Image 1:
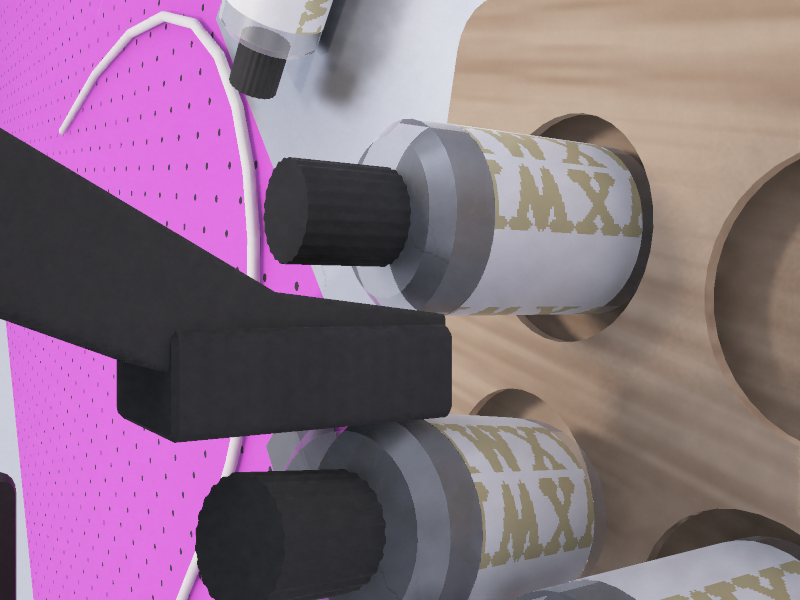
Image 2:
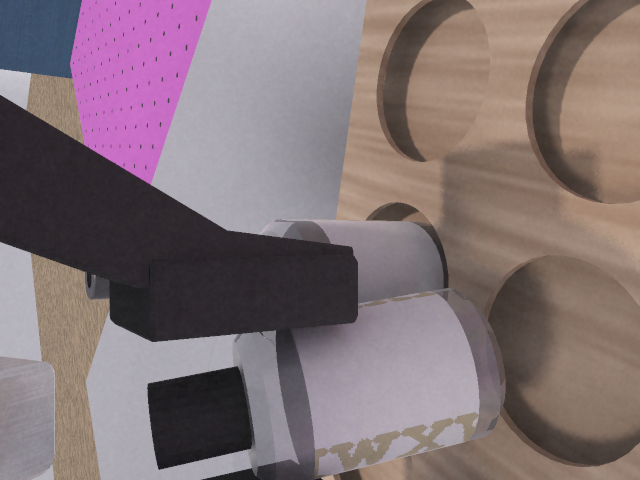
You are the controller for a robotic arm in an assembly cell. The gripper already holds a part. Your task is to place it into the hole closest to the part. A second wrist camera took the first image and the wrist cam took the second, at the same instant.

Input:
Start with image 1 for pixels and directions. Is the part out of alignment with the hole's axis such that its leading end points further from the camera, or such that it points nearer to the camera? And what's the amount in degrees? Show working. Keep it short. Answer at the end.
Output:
If it were straight, the part would be seen about 50° from end-on
It's seen about 30° from end-on
Its back end leans 50 - 30 = 20° nearer to the camera, so its leading end points further from the camera
So: further, 20°

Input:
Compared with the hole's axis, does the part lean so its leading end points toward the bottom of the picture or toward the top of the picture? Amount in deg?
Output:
down, 2°

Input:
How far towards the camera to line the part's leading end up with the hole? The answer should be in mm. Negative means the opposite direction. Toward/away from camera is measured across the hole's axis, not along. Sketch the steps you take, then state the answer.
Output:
Image 1: leading end at x=530, y=508, hole at x=516, y=494
Image 2: leading end at x=472, y=358, hole at x=557, y=358
Let g be the gap along the axis, d the offset away from image 1's camera, and s the offset downward in image 1
s ≈ 2.1 mm
In image 1 it looks -1.4 mm out along the axis: 0.78 g + 0.63 d - 0.01 s = -1.4
In image 2 it looks 11.8 mm out along the axis: 0.61 g - 0.79 d = 11.8
Solving: g = 6.3 mm, d = -10.0 mm
So: -10.0
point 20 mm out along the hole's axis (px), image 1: x=394, y=515
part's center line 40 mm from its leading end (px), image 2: x=204, y=415
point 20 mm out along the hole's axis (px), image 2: x=455, y=376
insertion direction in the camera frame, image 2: [0.84, 0.00, 0.54]
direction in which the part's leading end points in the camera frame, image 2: [0.96, -0.14, 0.25]
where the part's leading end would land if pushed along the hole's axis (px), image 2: x=501, y=354
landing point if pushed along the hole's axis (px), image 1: x=568, y=502

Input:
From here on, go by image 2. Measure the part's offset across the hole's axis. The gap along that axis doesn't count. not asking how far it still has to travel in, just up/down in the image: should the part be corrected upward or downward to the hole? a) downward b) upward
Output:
a

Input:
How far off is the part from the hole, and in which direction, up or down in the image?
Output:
1.9 mm up
